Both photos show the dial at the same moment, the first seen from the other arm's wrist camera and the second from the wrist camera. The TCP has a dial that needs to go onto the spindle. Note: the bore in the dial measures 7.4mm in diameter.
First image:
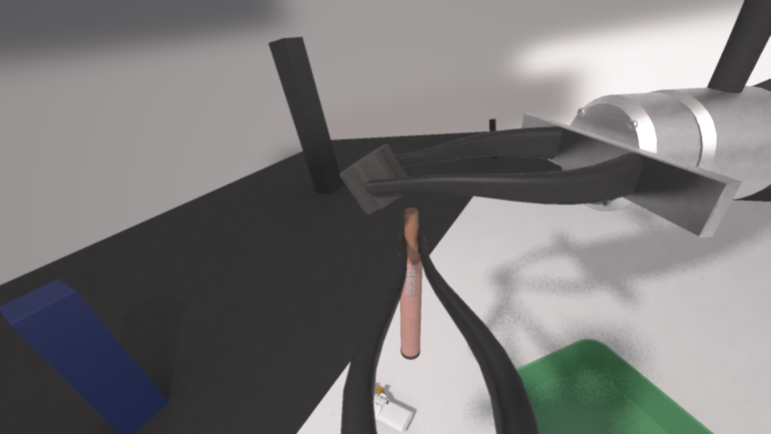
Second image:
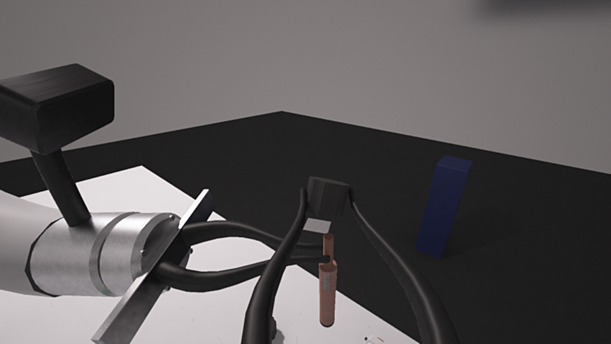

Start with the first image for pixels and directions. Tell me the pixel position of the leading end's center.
[387, 198]
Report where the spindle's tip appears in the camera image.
[411, 210]
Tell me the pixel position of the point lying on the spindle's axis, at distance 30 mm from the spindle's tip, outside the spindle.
[411, 154]
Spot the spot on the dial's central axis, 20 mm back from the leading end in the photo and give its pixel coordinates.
[365, 163]
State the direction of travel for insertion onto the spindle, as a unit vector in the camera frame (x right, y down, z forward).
[0.02, 0.88, 0.48]
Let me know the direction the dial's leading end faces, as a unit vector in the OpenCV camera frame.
[0.52, 0.81, 0.26]
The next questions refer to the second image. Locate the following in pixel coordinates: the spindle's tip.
[328, 236]
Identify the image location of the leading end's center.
[322, 212]
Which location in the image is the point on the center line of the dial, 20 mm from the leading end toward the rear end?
[328, 184]
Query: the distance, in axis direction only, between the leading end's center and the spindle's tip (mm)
9.7 mm
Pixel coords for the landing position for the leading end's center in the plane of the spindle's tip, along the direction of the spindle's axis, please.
[322, 222]
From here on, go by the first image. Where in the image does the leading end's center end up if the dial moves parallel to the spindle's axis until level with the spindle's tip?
[388, 215]
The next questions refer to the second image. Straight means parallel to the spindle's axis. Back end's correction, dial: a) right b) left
b
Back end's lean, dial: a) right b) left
a
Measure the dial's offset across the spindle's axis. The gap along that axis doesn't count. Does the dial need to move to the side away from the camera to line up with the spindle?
No
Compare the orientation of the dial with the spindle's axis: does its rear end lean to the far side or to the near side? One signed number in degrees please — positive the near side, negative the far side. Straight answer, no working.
-30
